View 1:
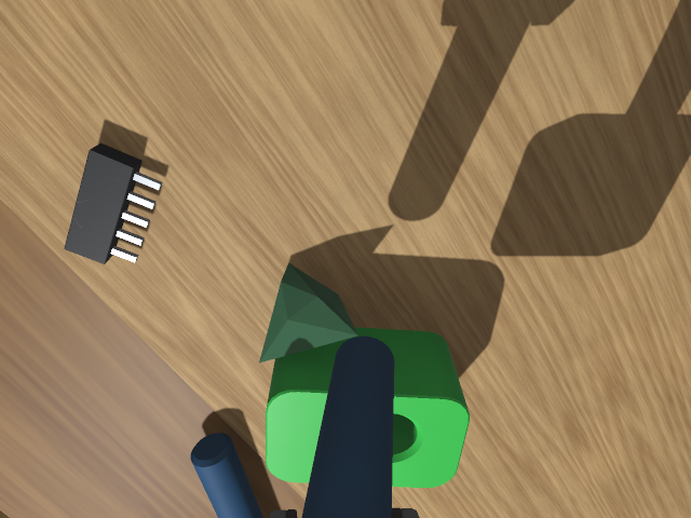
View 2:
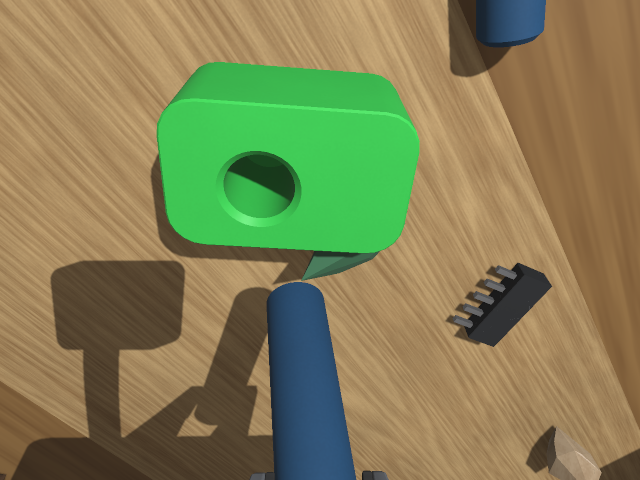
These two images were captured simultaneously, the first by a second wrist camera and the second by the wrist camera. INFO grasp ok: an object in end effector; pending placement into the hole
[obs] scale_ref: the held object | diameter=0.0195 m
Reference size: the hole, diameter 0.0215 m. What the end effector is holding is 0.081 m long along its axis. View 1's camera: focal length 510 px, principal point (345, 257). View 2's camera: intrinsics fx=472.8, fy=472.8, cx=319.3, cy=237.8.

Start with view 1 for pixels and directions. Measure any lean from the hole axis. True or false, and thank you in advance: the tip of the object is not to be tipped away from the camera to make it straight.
True

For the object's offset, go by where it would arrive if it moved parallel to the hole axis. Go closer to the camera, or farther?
Farther.

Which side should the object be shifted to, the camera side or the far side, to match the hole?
The far side, 40.6 mm.

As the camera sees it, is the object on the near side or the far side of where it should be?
the near side

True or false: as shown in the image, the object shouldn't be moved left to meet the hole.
True

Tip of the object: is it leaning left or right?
Right.

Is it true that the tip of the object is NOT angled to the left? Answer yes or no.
yes
